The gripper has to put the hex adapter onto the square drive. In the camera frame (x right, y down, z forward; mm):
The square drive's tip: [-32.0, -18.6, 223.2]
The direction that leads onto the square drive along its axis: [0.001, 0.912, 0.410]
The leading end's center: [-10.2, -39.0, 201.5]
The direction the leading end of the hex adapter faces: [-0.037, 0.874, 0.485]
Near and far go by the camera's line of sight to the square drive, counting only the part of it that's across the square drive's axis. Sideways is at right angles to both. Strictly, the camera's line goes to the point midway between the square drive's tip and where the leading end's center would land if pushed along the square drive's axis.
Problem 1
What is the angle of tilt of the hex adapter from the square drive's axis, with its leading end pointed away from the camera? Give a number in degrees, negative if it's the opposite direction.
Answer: 5
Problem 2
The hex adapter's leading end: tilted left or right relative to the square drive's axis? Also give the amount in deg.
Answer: 2° left
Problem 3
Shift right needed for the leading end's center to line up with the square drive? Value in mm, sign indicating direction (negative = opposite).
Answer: -20.6
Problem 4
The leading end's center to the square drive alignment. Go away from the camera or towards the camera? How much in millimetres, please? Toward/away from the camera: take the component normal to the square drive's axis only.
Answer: 13.6 mm away
